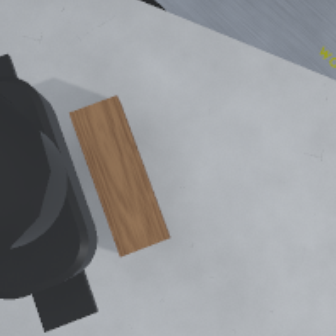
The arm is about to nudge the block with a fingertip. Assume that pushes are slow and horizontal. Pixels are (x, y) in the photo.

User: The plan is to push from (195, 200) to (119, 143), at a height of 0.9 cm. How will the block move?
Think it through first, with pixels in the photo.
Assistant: In the photo, it goes mostly left.
The center of mass is at (120, 176).
The push's line passes above the center of mass.
Pushing left, above the center of mass, turns it counterclockwise.
Answer: It slides, and turns counterclockwise by about 15° (seen from above).
